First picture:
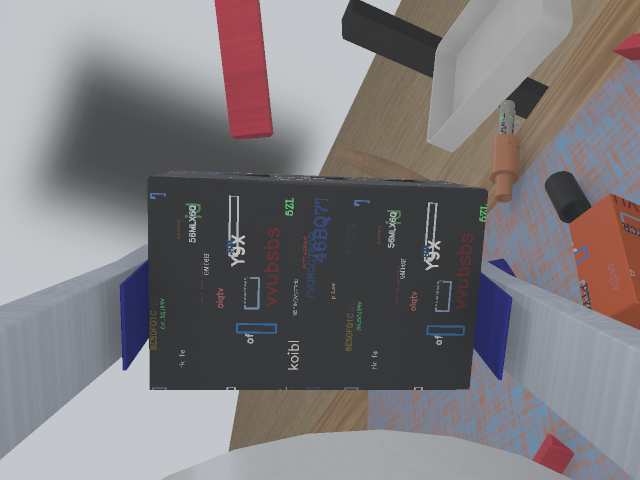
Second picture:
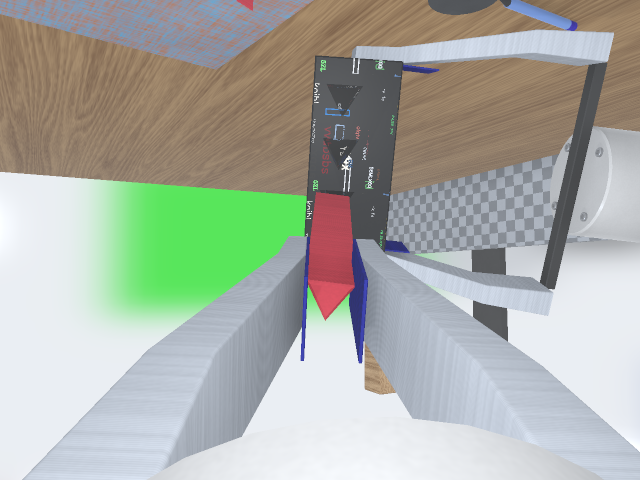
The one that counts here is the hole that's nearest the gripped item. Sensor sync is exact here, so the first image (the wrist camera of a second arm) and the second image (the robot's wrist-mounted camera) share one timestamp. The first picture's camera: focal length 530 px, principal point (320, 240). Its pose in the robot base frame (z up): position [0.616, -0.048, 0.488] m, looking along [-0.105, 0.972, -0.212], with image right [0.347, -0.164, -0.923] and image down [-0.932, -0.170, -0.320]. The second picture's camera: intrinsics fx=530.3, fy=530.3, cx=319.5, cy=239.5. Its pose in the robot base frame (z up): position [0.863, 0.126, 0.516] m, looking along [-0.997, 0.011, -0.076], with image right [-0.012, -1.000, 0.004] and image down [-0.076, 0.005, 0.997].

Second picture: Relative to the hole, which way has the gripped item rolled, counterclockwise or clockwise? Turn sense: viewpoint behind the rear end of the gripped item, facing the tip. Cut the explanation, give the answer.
Clockwise
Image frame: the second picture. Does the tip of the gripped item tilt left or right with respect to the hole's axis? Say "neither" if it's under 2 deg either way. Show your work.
Tip at (331, 202)
50 mm back along its center line: (330, 243)
If it were straight, that would be at (332, 225)
The difference has a component of 2.5 px left
At about 2.71 px/mm, that's 2.5 / 2.71 = 0.9 mm
Its rear end leans asin(0.9 / 50) = 1° that way, so its tip points right
Final answer: neither
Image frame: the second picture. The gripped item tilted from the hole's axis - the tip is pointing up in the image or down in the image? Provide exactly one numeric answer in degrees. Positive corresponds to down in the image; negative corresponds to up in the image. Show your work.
Tip at (331, 202)
50 mm back along its center line: (330, 243)
If it were straight, that would be at (332, 225)
The difference has a component of 17.7 px down in the image
At about 2.64 px/mm, that's 17.7 / 2.64 = 6.7 mm
Its rear end leans asin(6.7 / 50) = 8° that way, so its tip points up in the image
Final answer: -8
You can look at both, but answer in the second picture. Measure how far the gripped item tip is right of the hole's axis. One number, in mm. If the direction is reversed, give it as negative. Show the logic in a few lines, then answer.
Tip at (331, 202), hole at (336, 200)
Gap along the axis ≈ 11.8 mm
Pushed straight in, it lands at (331, 198)
Its miss has a component of 5.0 px left
Scale that way ≈ 2.08 px/mm
Offset = 5.0 / 2.08 = 2.4 mm
Final answer: -2.4
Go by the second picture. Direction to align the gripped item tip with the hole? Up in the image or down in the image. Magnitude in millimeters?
Down, 1.1 mm
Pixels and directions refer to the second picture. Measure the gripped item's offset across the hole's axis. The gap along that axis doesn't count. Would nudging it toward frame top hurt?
Yes
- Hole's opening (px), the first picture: (254, 175)
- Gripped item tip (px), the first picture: (258, 137)
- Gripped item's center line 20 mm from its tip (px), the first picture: (251, 71)
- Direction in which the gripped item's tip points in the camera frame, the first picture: [0.09, 0.98, 0.17]
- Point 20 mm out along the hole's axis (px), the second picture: (336, 208)
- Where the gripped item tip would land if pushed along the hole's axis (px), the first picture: (257, 175)
